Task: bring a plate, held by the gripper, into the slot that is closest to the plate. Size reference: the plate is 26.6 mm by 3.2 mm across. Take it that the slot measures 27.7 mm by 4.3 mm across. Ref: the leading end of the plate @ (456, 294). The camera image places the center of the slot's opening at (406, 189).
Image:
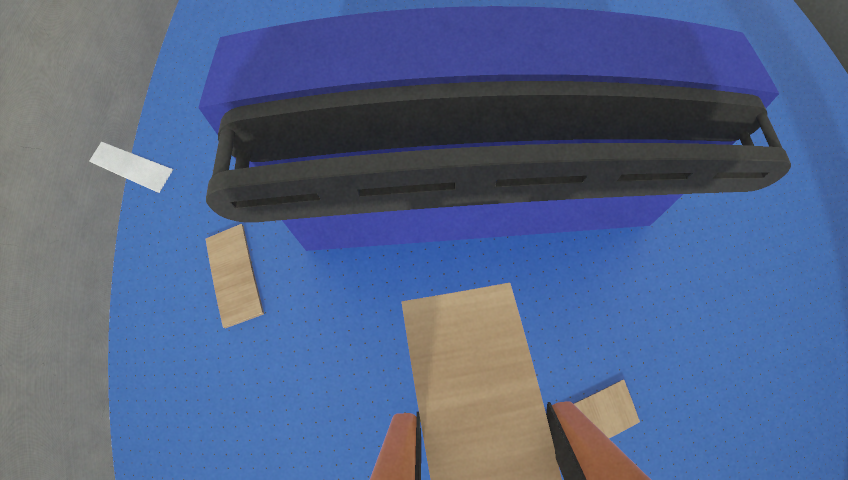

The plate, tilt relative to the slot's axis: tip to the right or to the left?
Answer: left
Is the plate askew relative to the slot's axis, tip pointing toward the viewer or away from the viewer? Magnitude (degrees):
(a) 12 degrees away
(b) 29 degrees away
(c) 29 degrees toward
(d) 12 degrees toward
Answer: a
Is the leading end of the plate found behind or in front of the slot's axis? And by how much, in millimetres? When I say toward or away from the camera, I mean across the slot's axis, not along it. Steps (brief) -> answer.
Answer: Tip at (456, 294), slot at (406, 189)
Gap along the axis ≈ 33.4 mm
Pushed straight in, it lands at (444, 174)
Its miss has a component of 12.4 px toward the viewer
Scale that way ≈ 1.75 px/mm
Offset = 12.4 / 1.75 = 7.1 mm
=> in front, 7.1 mm
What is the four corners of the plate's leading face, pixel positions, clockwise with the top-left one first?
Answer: (401, 300), (510, 282), (508, 287), (402, 306)
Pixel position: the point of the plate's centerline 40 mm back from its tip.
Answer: (491, 460)
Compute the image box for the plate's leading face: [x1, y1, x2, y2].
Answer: [401, 282, 510, 306]
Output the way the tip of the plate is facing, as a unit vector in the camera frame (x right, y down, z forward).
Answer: [-0.16, -0.82, 0.54]
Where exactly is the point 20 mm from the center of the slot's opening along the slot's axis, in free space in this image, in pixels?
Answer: (410, 255)
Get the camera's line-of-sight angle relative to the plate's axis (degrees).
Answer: 65 degrees
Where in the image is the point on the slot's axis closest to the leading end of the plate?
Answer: (413, 304)
